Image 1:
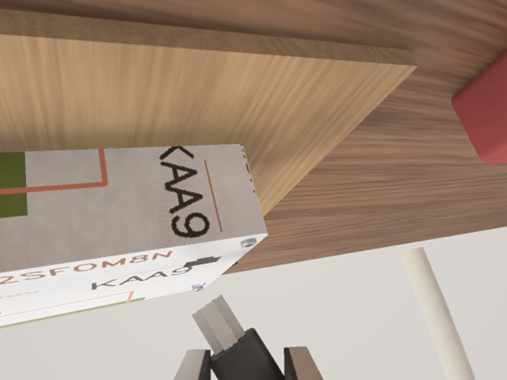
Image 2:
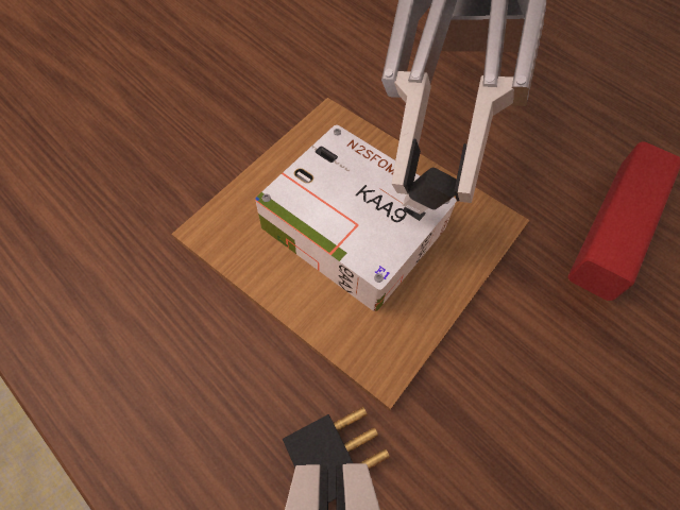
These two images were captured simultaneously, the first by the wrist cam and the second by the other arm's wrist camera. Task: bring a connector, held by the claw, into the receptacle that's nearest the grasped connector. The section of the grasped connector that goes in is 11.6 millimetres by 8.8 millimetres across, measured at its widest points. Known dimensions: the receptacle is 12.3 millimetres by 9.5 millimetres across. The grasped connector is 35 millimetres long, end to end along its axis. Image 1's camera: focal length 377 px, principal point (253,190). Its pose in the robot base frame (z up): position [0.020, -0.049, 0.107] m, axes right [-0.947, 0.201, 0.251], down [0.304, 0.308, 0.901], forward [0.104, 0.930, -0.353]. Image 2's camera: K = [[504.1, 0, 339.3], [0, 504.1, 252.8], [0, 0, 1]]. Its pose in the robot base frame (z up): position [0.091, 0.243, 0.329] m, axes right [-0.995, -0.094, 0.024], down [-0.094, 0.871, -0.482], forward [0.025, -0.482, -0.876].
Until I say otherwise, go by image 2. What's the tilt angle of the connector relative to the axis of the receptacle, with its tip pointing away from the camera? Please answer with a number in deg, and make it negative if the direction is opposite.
9
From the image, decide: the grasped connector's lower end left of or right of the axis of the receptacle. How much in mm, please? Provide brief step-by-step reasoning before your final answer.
Tip at (412,205), receptacle at (414,211)
Gap along the axis ≈ 13.2 mm
Pushed straight in, it lands at (409,217)
Its miss has a component of 3.2 px left
Scale that way ≈ 1.7 px/mm
Offset = 3.2 / 1.7 = 1.9 mm
=> left, 1.9 mm
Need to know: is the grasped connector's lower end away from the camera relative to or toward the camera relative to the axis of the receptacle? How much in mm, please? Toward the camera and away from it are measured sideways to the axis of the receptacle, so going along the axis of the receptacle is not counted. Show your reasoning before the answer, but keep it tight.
Image 2: tip at (412,205), receptacle at (414,211)
Image 1: tip at (206,304), receptacle at (202,262)
Let g be the gap along the axis, d the offset away from image 2's camera, and s the offset to the right in image 2
s ≈ -1.9 mm
In image 2 it looks 3.3 mm out along the axis: 0.57 g + 0.82 d = 3.3
In image 1 it looks 14.0 mm out along the axis: 0.98 g - 0.21 d - 0.02 s = 14.0
Solving: g = 13.2 mm, d = -5.1 mm
=> toward, 5.1 mm
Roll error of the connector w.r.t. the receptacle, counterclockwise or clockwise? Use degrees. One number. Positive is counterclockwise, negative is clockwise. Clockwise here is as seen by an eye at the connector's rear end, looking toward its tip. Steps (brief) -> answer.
Across its tip, its midline runs from (403,200) to (421,209)
Matched to the receptacle, that would run from (405,197) to (419,212)
So it's rolled about 20° counterclockwise
=> 20
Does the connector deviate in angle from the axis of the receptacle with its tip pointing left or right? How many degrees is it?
left, 19°
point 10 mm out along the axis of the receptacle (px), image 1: (208,291)
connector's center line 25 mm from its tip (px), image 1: (247,370)
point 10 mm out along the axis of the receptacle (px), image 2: (416,201)
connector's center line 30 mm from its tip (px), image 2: (437,185)
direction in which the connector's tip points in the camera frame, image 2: [-0.29, 0.24, 0.93]
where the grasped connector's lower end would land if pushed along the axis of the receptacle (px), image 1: (199,266)
